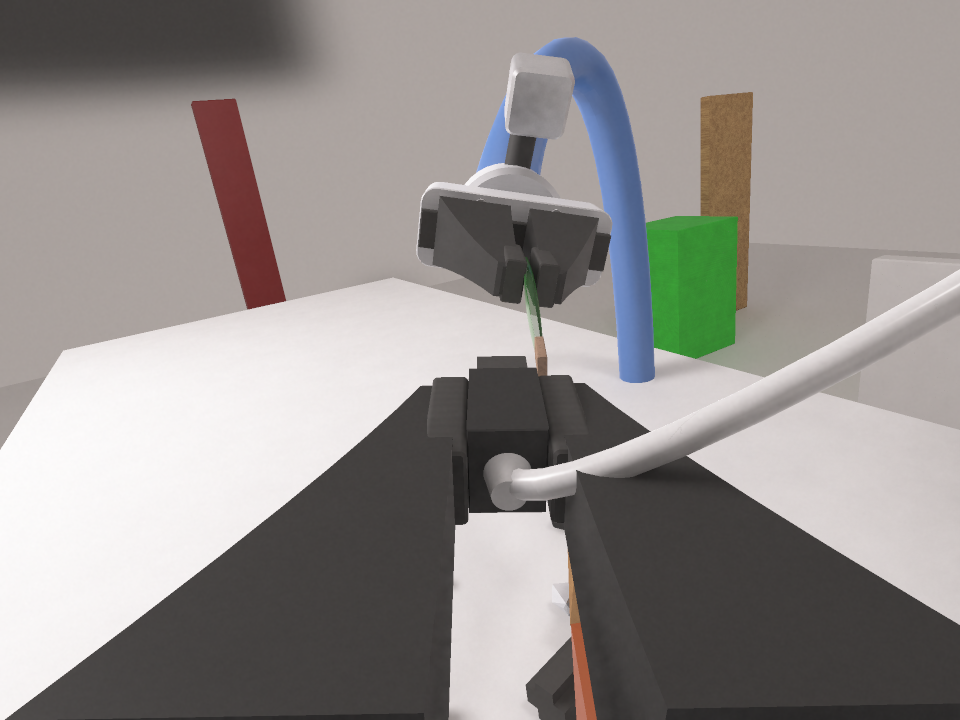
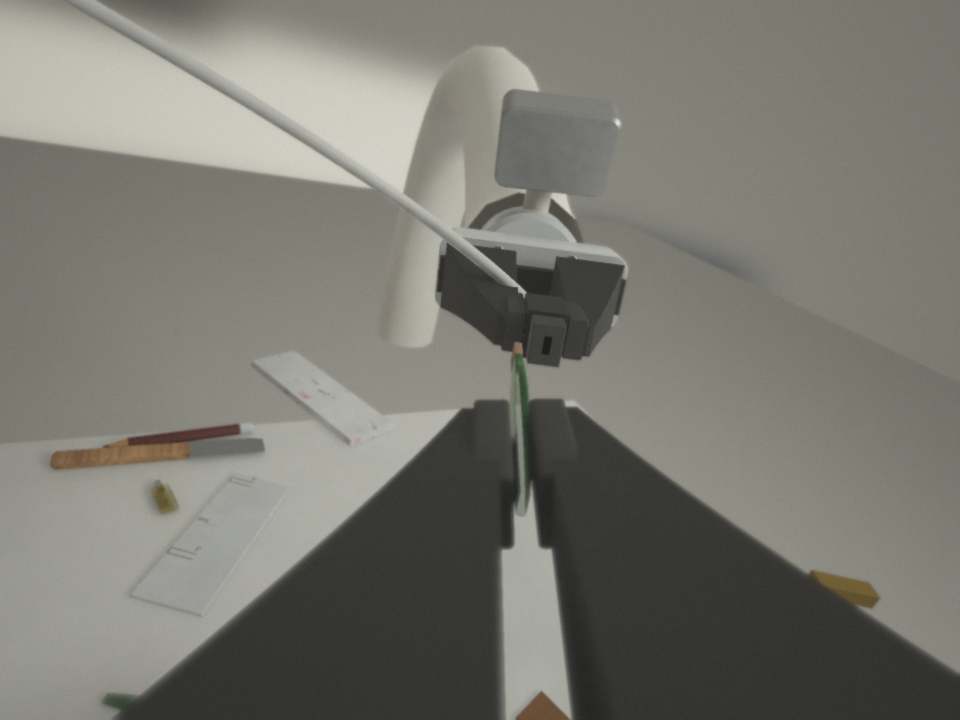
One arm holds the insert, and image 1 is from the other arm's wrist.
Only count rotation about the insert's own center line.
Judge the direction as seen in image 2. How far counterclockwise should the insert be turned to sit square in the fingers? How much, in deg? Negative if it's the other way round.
12
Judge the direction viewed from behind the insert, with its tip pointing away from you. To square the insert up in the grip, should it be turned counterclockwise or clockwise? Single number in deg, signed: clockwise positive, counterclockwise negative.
-12
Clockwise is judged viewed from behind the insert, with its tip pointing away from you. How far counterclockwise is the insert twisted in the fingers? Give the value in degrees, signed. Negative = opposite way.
-12
